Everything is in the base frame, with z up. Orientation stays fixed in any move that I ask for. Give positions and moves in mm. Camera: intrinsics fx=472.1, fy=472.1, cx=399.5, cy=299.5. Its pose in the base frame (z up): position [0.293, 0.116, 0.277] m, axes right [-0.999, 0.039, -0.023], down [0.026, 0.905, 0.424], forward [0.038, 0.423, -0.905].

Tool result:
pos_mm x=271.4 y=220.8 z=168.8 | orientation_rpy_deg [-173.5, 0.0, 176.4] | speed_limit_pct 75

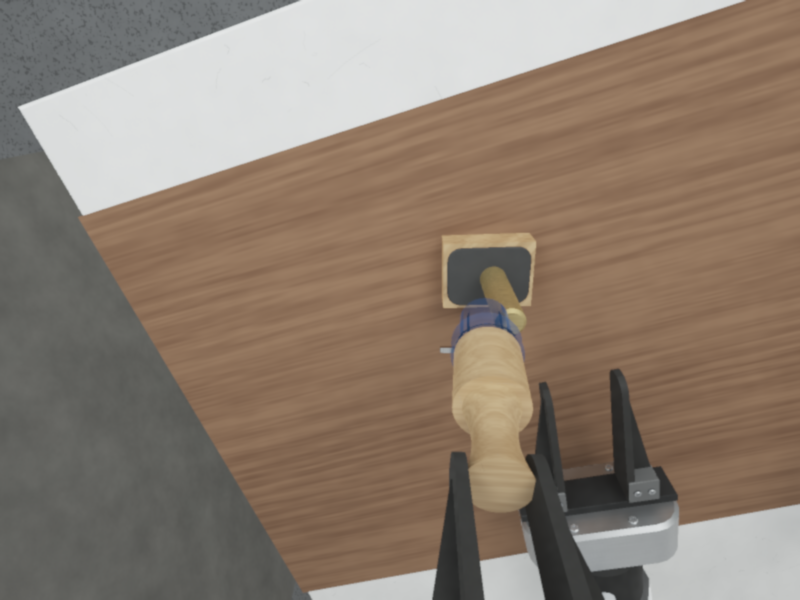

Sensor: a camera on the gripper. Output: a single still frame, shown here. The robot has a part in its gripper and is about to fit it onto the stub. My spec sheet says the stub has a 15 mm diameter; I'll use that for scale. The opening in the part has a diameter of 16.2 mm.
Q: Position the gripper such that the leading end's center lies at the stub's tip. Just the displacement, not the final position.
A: x=-13.1 y=3.5 z=-1.2
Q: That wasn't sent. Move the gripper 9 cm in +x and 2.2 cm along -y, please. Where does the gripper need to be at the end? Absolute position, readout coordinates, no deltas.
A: x=361.4 y=198.8 z=168.8
